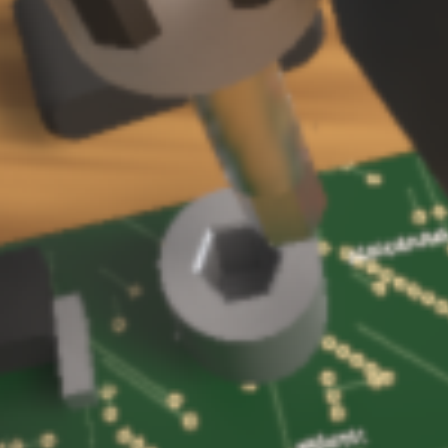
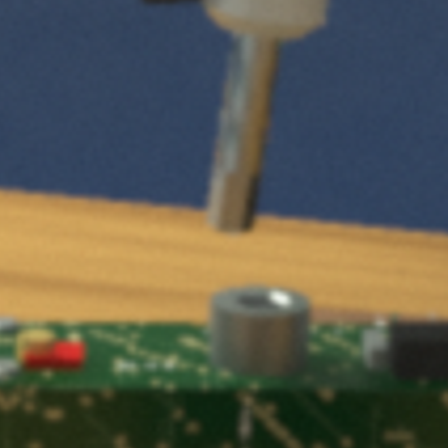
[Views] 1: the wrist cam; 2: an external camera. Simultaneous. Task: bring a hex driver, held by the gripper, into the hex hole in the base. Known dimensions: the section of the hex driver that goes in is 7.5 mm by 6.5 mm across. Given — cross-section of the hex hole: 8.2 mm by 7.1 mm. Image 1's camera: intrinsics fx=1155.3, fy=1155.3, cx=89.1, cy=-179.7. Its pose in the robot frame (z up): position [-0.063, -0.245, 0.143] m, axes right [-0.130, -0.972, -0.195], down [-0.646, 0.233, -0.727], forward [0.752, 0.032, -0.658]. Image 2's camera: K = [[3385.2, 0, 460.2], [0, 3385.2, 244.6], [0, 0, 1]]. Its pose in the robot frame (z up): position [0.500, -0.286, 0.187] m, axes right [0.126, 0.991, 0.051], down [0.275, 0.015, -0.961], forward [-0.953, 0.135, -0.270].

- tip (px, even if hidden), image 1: [286, 212]
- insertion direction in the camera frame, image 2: [-0.05, 0.96, 0.27]
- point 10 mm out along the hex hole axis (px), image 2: [263, 239]
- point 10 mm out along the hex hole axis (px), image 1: [227, 208]
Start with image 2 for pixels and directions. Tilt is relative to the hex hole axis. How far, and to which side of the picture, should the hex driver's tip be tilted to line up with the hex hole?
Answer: 6° to the right
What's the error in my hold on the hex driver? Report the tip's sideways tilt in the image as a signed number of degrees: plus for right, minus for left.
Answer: -6°
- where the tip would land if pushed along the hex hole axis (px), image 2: [227, 296]
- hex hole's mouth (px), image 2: [260, 300]
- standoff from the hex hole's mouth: 10.9 mm
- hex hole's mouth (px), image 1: [239, 260]
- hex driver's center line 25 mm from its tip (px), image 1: [224, 58]
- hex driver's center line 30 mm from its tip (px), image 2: [257, 43]
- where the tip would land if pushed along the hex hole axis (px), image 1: [296, 268]
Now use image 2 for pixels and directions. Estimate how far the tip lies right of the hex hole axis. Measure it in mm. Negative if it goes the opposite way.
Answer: -5.3
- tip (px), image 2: [229, 229]
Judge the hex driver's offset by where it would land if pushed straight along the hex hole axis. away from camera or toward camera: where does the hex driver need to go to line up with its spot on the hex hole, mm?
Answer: toward camera, 1.7 mm
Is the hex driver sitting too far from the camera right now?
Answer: Yes
